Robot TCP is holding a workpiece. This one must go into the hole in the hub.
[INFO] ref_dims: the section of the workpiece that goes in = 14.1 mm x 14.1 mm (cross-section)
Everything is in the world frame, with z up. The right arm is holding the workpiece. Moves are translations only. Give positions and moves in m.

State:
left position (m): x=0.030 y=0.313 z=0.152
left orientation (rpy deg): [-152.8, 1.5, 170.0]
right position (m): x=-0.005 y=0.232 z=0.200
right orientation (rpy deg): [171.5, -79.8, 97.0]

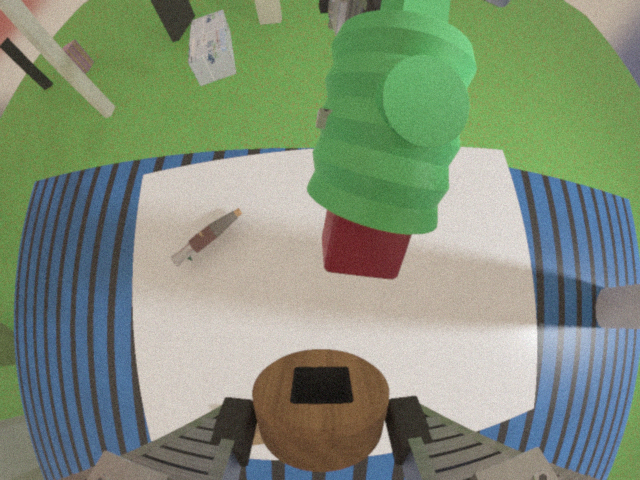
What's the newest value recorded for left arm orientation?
[-152.8, 1.5, 170.0]
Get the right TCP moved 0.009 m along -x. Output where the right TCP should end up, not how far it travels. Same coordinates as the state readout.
x=-0.014 y=0.232 z=0.200
